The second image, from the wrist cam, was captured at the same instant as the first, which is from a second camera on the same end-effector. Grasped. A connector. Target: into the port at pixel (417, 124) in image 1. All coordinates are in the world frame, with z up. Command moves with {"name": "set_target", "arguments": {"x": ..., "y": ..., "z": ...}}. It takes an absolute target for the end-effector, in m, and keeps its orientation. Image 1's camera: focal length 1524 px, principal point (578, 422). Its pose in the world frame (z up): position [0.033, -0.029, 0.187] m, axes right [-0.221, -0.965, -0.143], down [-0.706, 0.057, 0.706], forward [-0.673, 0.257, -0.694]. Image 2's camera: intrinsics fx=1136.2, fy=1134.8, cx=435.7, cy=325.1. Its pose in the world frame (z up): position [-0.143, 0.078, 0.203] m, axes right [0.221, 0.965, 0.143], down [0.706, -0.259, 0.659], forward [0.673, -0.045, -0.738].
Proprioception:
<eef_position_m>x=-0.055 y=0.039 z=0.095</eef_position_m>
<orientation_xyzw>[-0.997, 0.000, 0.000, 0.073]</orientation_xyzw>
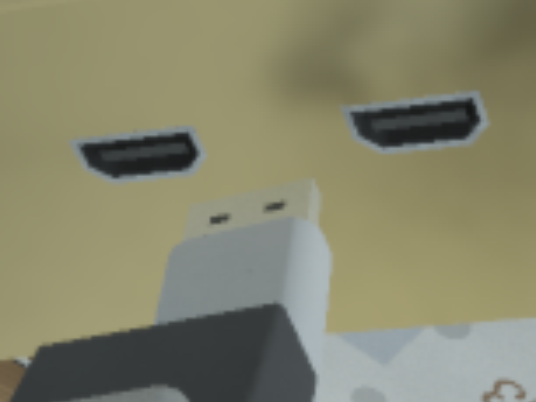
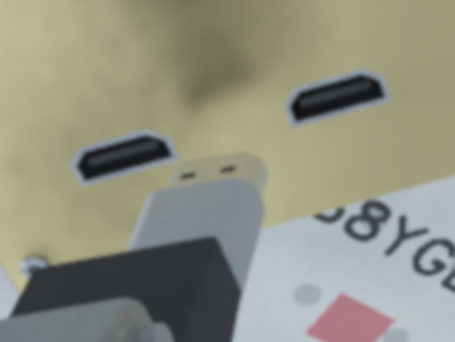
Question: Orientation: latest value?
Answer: [-0.997, 0.000, 0.000, 0.073]

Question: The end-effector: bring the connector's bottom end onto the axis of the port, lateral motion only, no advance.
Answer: {"name": "set_target", "arguments": {"x": -0.054, "y": 0.023, "z": 0.095}}
